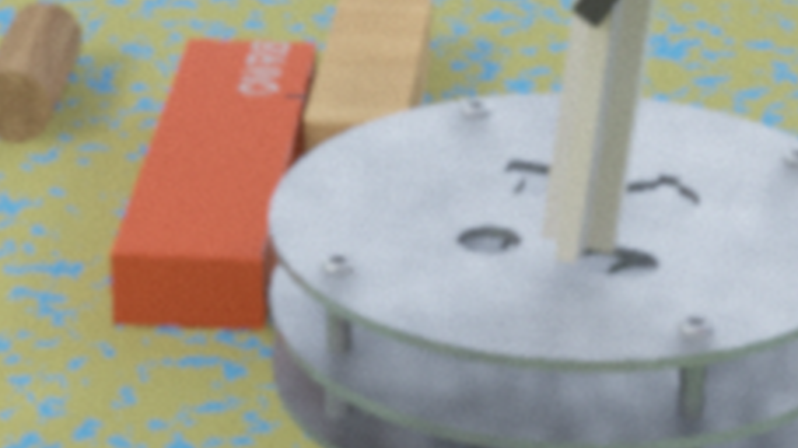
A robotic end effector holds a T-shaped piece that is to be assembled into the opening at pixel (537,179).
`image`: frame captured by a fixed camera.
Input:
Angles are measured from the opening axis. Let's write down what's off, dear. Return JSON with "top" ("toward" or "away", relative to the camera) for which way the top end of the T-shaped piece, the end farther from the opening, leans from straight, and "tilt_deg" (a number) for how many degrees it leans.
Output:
{"top": "away", "tilt_deg": 4}

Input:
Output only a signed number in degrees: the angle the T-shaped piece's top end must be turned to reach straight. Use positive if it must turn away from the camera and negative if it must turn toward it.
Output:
-4

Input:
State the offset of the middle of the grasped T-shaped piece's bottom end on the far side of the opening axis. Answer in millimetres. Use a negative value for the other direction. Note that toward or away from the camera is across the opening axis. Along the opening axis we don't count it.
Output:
-40.3

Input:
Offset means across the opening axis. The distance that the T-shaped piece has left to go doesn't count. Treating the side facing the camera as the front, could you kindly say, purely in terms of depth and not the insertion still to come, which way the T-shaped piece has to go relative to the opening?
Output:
Toward the back

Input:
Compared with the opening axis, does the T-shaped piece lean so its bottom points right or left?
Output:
left

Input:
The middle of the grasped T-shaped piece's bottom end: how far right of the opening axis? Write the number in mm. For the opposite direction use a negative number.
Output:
7.6

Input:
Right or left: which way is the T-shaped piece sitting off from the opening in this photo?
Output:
right

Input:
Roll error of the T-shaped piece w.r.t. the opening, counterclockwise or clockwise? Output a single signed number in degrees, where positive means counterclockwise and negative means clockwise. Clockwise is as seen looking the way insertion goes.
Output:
3

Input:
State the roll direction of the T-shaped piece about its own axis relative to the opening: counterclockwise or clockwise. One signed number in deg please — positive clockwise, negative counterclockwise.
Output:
-3

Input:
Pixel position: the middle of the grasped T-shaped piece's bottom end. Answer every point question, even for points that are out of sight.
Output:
(573, 249)

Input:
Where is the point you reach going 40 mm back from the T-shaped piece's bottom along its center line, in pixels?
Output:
(603, 48)

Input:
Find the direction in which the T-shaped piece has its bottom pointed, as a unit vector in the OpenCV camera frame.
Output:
[-0.10, 0.90, 0.42]

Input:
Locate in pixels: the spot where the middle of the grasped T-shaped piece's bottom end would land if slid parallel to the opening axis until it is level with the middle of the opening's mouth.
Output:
(572, 269)

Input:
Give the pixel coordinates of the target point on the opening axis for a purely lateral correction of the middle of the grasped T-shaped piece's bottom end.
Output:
(538, 160)

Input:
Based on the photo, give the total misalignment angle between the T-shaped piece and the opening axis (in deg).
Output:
7 degrees
